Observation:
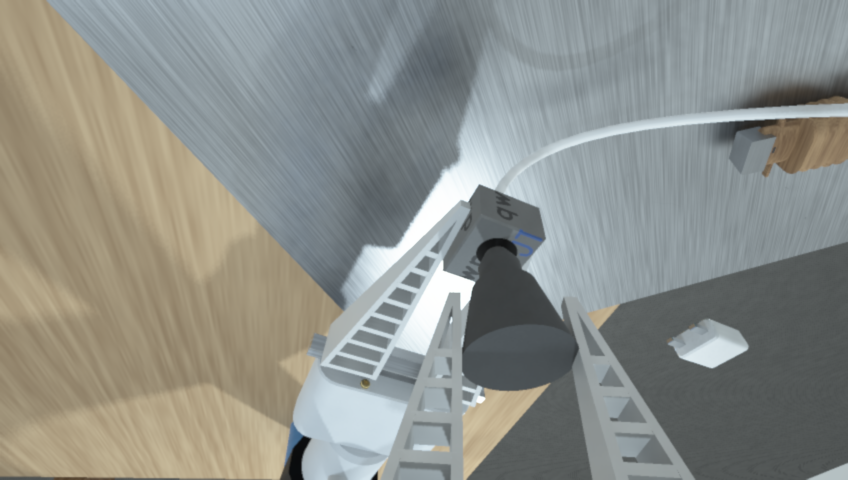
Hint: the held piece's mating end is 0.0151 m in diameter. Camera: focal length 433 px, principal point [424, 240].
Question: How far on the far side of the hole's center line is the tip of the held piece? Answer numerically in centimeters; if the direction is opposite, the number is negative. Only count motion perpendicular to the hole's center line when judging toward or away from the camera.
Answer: -0.22
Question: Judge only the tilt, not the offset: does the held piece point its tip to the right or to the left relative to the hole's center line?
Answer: Left
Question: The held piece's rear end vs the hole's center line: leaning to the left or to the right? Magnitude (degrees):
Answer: 4.7° right
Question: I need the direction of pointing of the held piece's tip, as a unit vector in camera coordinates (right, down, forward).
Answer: [-0.02, -0.67, 0.74]
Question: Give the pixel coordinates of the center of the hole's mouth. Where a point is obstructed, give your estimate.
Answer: [496, 253]
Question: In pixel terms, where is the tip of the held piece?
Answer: [496, 255]
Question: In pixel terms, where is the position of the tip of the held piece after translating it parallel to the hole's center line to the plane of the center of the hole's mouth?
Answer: [495, 248]
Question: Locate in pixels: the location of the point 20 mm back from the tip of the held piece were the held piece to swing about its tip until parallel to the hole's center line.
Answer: [500, 297]
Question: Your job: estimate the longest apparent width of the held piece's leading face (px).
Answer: 24
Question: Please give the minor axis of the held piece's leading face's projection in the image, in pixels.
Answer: 17
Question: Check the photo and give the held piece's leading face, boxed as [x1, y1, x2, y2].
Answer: [484, 246, 508, 263]
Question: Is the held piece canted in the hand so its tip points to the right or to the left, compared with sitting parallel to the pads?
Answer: Left
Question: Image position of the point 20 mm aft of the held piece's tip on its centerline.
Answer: [505, 297]
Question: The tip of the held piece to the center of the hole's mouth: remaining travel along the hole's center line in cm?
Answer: 0.33 cm
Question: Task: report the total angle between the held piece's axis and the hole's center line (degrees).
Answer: 4.8
